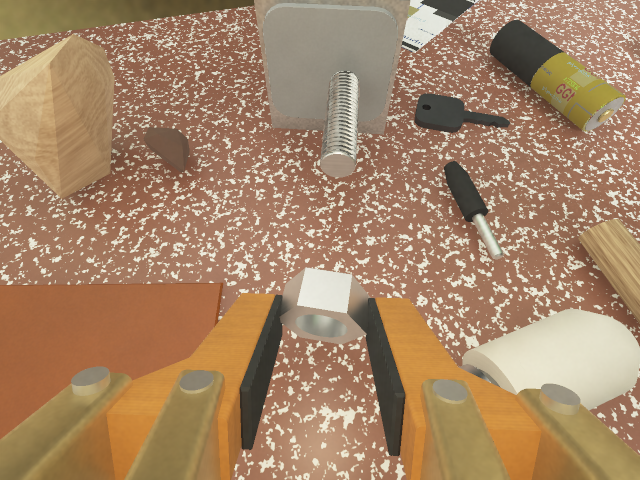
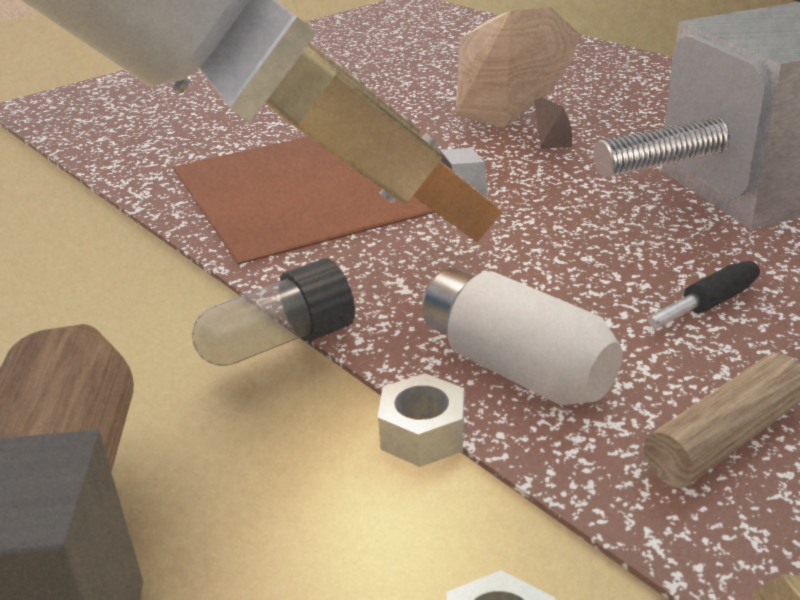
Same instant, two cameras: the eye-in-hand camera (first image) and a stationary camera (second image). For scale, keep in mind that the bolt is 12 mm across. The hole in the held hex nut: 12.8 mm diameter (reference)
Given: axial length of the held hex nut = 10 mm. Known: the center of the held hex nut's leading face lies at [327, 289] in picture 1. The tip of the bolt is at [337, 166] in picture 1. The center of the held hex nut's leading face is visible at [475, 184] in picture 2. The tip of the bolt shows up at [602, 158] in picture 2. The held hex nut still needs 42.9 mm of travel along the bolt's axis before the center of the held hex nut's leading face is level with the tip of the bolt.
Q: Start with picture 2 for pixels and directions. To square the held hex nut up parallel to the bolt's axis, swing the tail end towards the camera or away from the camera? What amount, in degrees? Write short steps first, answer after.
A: Leading end at [475, 184]
10 mm back along its center line: [444, 187]
If it were straight, that would be at [445, 191]
The difference has a component of 0.4 px away from the camera
At about 1.14 px/mm, that's 0.4 / 1.14 = 0.4 mm
Its tail end leans asin(0.4 / 10) = 2° that way, so its leading end points towards the camera
So: towards, 2 degrees
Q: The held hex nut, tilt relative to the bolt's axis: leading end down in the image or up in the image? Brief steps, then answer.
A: Leading end at [475, 184]
10 mm back along its center line: [444, 187]
If it were straight, that would be at [445, 191]
The difference has a component of 4.1 px up in the image
At about 3.4 px/mm, that's 4.1 / 3.4 = 1.2 mm
Its tail end leans asin(1.2 / 10) = 7° that way, so its leading end points down in the image
So: down
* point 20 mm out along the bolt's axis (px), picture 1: [333, 217]
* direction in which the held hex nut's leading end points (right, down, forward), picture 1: [0.17, -0.79, 0.59]
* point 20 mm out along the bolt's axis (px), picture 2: [544, 170]
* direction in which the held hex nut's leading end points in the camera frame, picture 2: [0.96, -0.10, 0.25]
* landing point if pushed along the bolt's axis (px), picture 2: [602, 159]
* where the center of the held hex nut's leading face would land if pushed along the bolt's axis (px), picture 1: [337, 166]
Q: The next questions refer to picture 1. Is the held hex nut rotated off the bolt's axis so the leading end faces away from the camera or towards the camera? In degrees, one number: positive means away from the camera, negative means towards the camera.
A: 5
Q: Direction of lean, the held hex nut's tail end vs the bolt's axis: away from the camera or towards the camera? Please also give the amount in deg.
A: towards, 5 degrees
